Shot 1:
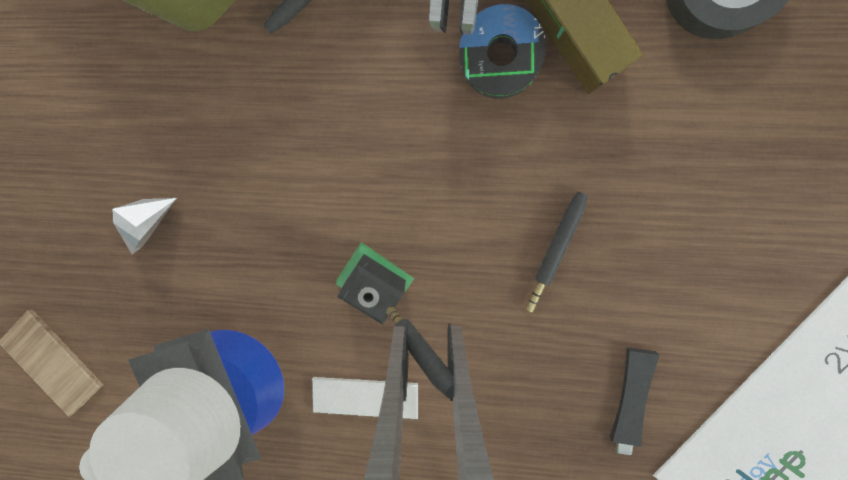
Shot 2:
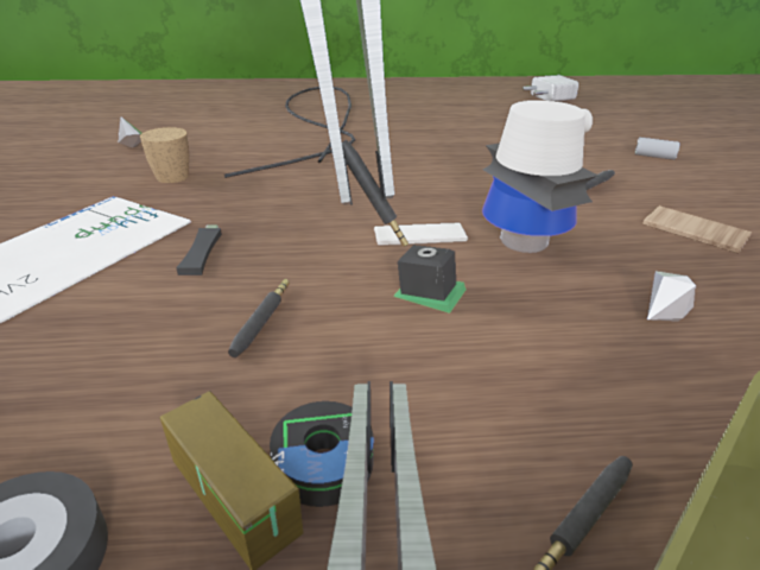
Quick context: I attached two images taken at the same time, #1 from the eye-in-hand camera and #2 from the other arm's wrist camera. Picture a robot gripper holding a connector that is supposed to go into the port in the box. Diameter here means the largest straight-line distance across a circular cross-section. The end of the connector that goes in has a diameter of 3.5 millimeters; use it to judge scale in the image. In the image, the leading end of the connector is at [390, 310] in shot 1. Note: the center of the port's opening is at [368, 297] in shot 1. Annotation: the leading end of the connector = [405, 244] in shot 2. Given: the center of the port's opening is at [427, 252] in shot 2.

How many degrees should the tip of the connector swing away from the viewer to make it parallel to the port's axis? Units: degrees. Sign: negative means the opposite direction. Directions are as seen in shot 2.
3.4
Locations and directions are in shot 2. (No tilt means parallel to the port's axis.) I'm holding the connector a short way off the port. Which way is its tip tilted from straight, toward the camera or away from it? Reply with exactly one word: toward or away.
toward
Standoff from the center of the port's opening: 3.4 mm
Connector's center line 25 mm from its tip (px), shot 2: [377, 199]
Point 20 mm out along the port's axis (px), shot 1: [361, 317]
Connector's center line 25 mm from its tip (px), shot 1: [414, 342]
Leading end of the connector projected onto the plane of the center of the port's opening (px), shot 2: [406, 251]
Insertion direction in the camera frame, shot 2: [0.11, 0.86, 0.49]
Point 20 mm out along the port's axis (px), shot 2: [424, 211]
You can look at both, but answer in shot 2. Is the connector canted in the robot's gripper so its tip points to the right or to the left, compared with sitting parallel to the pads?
Right
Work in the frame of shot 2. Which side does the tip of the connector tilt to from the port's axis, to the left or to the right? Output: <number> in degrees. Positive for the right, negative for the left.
24.6
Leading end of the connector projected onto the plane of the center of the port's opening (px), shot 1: [390, 307]
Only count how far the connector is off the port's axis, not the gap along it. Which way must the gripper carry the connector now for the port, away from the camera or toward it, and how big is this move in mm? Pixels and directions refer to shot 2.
Toward the camera, 3.0 mm.
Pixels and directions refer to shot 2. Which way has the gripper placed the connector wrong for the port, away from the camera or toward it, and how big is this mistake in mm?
Away from the camera, 3.0 mm.
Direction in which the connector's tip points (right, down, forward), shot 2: [0.52, 0.77, 0.37]
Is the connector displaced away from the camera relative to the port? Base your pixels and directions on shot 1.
Yes
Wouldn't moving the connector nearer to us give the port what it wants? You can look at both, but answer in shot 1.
Yes
